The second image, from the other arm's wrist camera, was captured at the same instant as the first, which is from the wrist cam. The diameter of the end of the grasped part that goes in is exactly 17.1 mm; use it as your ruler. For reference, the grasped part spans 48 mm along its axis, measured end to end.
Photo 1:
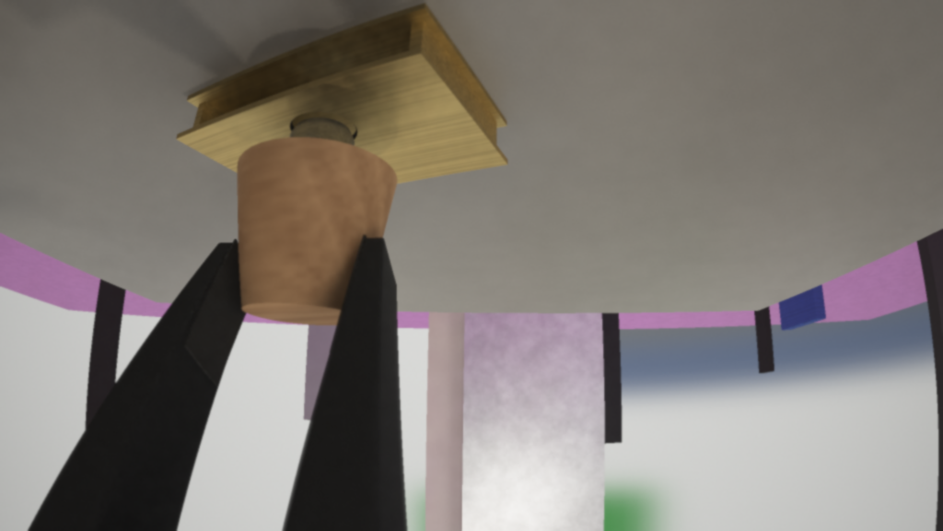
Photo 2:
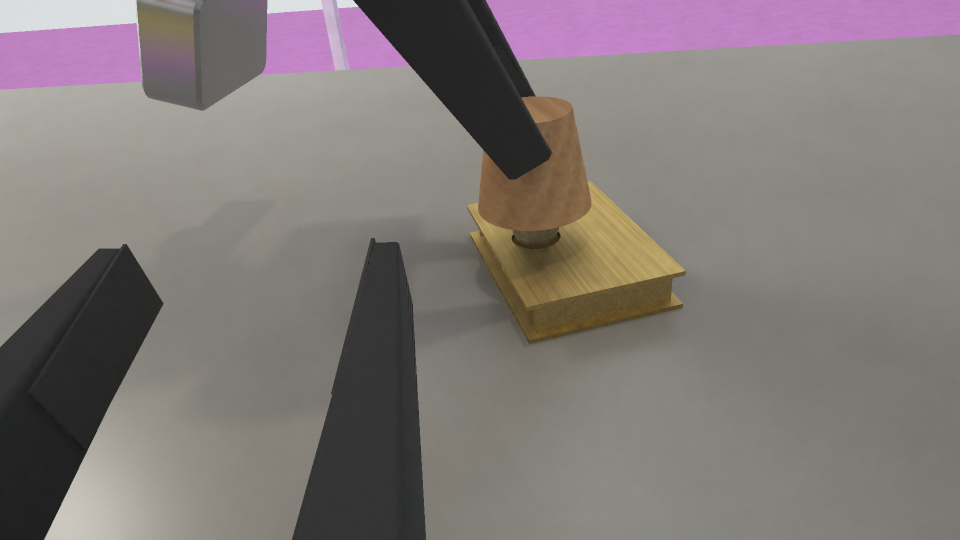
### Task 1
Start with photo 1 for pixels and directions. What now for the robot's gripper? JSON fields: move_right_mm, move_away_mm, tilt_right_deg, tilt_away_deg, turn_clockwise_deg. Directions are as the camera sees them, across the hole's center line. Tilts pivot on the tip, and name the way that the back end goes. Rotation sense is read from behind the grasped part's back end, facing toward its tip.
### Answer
{"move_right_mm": 0.0, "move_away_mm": 0.0, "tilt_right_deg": 0, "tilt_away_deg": 0, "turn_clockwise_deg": 0}

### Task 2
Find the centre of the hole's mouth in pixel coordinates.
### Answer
(323, 130)

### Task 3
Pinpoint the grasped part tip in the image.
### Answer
(323, 131)

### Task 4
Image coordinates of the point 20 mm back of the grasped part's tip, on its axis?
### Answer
(313, 202)

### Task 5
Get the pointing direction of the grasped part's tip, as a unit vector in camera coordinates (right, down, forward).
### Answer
[0.01, -0.96, 0.28]

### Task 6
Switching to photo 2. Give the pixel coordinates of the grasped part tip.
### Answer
(535, 235)

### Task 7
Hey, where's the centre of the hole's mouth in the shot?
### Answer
(535, 236)

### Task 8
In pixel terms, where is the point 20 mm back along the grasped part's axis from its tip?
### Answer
(533, 186)

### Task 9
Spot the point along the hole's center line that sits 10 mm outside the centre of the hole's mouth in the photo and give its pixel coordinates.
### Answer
(534, 212)

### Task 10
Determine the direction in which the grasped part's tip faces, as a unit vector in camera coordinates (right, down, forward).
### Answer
[0.09, 0.85, 0.52]

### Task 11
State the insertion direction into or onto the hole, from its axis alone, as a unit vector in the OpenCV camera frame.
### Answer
[0.09, 0.85, 0.52]

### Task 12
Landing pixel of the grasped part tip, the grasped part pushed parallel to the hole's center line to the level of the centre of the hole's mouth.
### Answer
(535, 236)

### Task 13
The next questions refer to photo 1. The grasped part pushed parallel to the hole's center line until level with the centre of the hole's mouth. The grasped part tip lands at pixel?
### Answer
(323, 130)
